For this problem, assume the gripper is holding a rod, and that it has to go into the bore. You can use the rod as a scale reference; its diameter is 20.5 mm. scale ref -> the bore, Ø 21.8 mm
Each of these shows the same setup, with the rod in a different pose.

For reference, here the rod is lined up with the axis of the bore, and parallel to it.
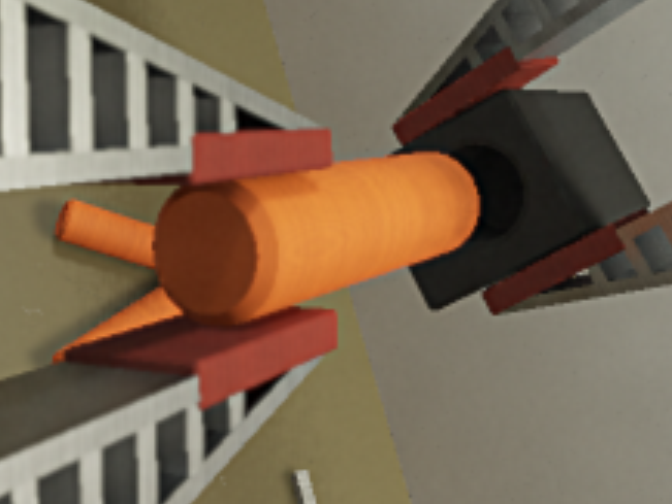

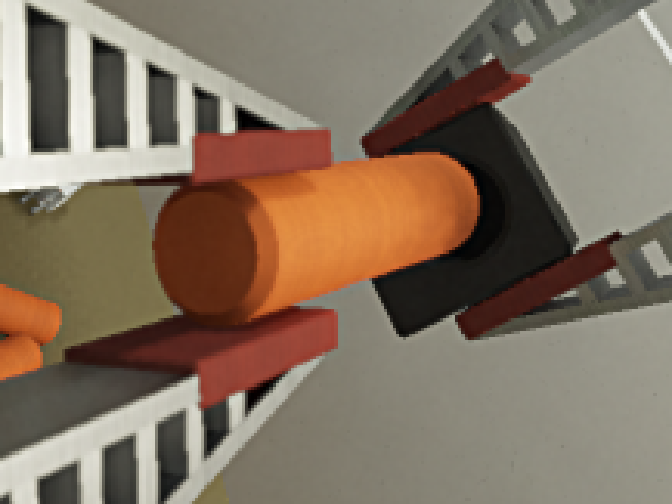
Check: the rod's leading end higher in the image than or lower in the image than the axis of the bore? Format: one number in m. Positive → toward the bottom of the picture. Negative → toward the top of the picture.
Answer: -0.0018
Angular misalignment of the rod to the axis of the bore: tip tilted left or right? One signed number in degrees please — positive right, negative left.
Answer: +13
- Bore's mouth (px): (451, 211)
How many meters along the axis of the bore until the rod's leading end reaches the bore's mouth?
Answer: Can't tell exactly from nearly end-on: probably 0.0030 to 0.0270 m. A look from the side would settle it.

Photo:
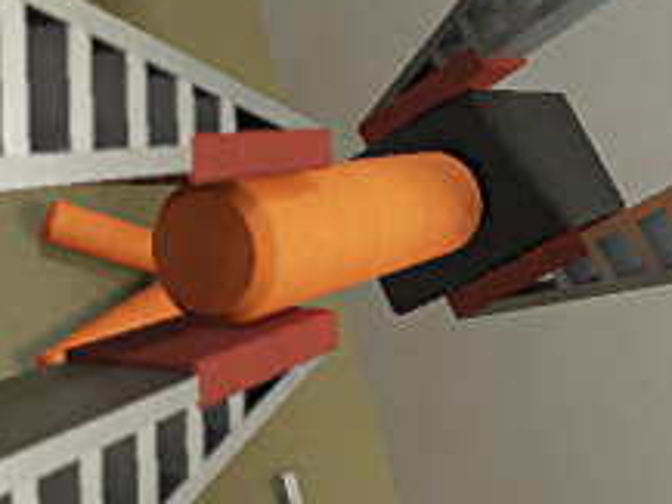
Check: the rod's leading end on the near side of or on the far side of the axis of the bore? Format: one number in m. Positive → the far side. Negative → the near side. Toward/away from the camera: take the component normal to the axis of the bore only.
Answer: -0.0060
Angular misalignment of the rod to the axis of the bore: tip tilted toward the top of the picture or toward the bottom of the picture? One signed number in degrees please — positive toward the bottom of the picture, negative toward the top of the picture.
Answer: 0
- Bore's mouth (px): (438, 196)
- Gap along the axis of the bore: 0.0166 m

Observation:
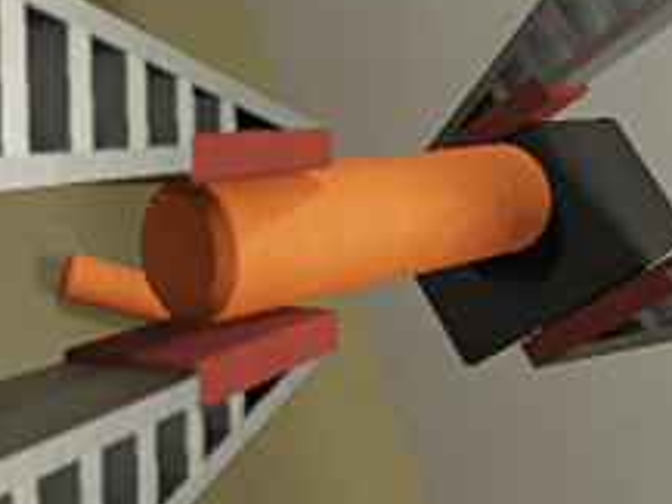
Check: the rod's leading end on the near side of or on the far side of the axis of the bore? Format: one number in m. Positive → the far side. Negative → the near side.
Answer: -0.0073
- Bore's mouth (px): (506, 237)
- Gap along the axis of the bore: 0.0124 m
